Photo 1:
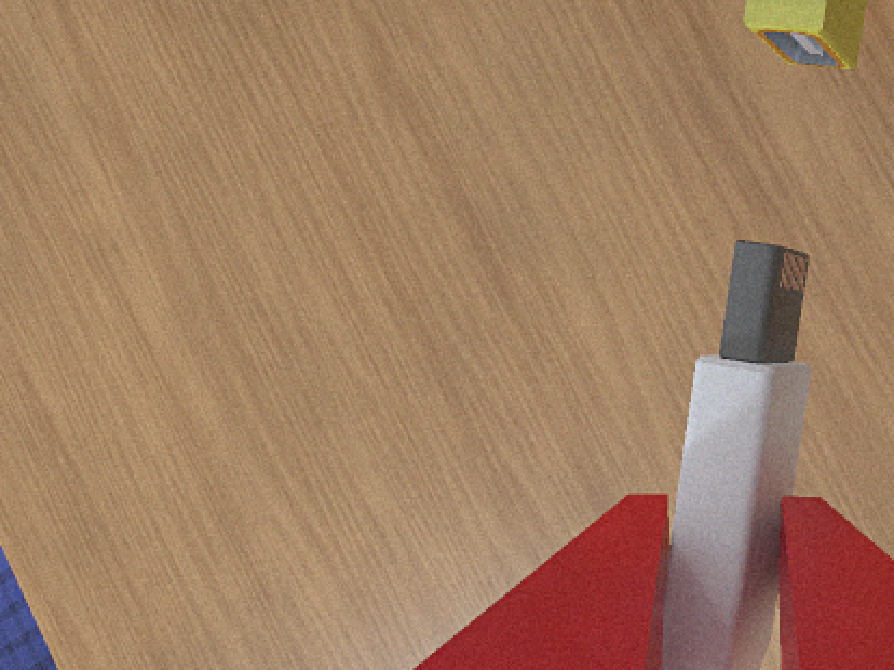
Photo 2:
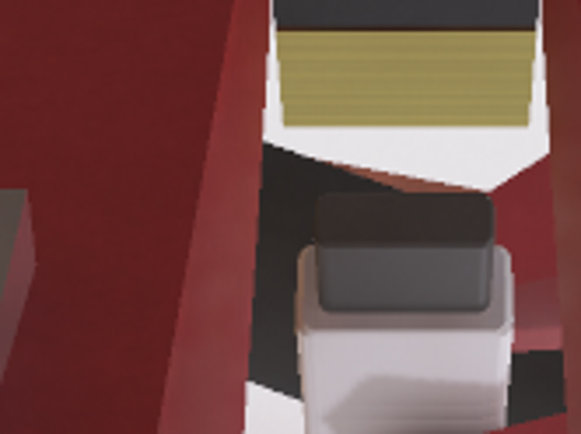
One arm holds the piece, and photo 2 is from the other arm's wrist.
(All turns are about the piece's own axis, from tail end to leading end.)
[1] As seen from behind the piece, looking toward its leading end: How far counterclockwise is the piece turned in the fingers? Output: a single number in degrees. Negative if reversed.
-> 17
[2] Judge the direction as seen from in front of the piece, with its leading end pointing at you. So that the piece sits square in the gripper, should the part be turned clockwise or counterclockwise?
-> counterclockwise
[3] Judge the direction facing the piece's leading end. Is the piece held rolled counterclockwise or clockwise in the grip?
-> clockwise
